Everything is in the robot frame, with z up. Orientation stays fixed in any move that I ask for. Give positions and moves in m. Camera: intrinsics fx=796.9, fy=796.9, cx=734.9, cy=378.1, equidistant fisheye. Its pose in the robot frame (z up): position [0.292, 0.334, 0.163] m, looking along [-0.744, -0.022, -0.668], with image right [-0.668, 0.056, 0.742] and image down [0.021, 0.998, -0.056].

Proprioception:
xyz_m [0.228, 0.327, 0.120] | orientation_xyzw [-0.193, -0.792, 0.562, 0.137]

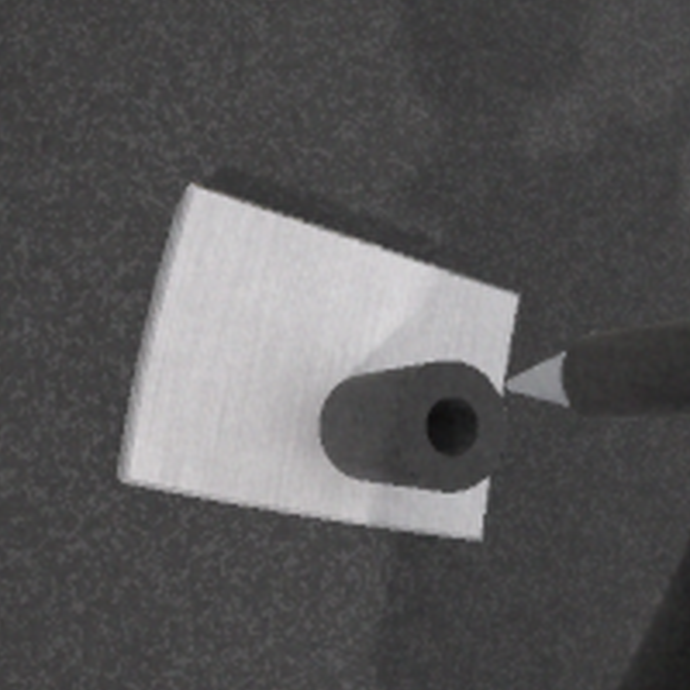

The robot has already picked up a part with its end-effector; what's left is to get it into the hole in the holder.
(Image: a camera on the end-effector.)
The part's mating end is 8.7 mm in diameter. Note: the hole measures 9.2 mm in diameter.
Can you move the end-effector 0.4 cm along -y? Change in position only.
[0.000, -0.004, 0.000]

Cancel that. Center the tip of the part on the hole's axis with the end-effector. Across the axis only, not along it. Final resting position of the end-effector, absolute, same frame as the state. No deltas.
[0.233, 0.333, 0.120]
